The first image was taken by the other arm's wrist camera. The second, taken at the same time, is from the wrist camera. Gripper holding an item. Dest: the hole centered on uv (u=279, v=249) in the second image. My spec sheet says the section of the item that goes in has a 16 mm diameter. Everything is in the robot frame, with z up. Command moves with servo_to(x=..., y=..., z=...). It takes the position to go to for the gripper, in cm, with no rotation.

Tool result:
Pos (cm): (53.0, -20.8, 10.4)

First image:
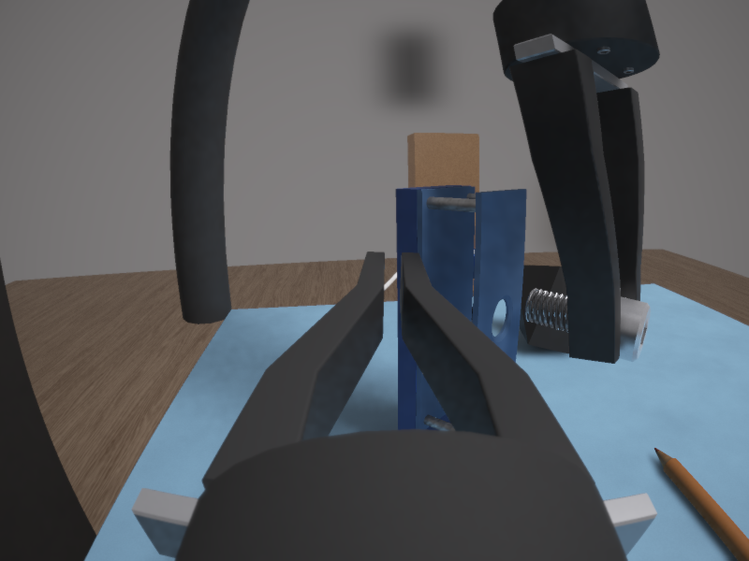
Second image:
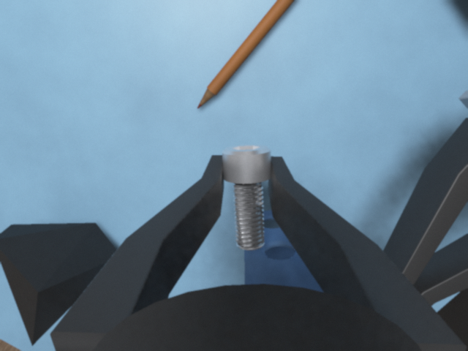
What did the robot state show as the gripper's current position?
(53.0, -20.8, 10.4)
